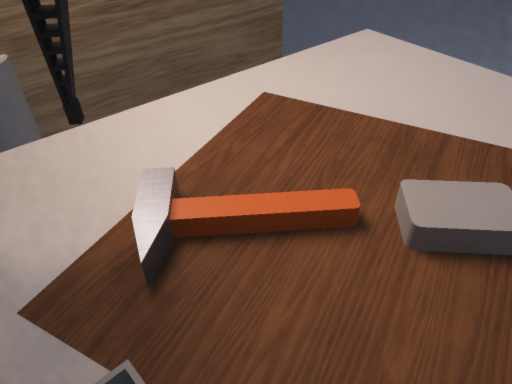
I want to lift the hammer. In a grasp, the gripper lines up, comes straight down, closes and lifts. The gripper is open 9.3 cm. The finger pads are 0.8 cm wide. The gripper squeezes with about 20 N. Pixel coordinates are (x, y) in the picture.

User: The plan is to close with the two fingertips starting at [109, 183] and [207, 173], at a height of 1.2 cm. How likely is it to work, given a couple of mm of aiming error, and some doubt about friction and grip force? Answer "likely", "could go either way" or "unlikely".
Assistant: unlikely
